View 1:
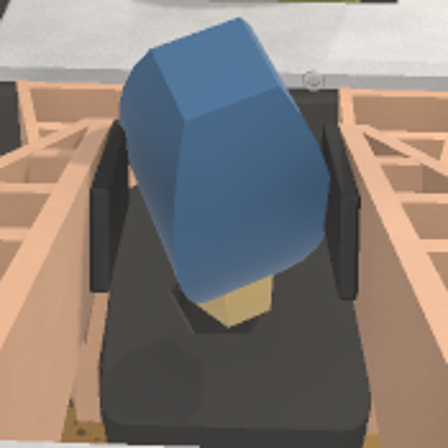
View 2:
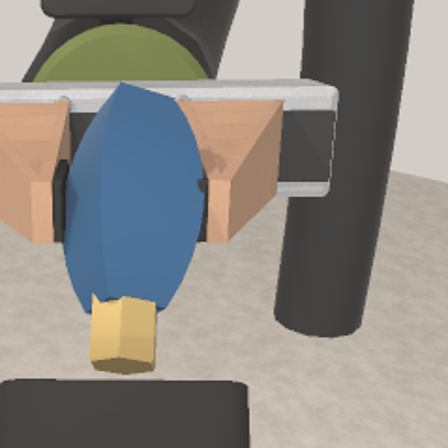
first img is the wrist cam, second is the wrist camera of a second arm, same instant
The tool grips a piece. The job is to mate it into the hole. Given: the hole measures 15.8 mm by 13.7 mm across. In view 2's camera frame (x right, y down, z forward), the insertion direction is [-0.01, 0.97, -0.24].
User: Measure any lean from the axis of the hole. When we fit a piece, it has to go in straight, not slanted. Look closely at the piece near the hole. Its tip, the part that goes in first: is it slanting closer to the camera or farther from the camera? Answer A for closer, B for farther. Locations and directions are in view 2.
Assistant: A
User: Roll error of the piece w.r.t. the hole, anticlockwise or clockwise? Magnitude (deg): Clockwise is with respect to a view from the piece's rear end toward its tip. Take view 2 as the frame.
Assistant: 23.7 deg anticlockwise
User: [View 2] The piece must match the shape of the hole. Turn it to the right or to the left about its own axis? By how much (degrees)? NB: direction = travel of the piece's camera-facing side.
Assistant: 23.7 deg left
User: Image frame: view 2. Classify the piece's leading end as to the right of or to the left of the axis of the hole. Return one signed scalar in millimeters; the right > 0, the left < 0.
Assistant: -2
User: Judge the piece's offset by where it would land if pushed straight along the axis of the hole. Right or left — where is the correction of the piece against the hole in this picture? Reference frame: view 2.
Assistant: Right
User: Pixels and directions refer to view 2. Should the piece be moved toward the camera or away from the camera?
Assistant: toward the camera
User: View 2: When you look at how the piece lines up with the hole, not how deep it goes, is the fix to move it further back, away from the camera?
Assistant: No
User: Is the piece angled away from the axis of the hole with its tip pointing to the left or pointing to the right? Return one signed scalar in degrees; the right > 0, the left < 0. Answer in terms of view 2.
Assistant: -2.5
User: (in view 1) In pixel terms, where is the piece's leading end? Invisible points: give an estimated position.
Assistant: (233, 286)
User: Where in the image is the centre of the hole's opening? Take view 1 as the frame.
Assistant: (220, 290)
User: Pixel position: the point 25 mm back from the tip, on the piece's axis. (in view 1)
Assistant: (226, 203)
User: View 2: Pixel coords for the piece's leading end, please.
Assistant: (122, 366)
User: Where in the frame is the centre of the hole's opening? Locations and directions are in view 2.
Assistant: (133, 399)
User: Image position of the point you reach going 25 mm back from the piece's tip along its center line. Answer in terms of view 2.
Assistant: (128, 242)
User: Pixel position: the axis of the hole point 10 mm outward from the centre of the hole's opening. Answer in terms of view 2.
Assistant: (133, 345)
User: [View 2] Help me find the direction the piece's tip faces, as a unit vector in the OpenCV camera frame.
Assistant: [-0.06, 0.96, -0.29]
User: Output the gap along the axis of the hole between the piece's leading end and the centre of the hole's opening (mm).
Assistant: 7
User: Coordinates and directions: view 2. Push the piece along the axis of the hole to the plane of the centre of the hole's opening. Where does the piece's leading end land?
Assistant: (122, 402)
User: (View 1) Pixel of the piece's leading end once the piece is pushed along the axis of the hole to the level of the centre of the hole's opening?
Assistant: (233, 307)
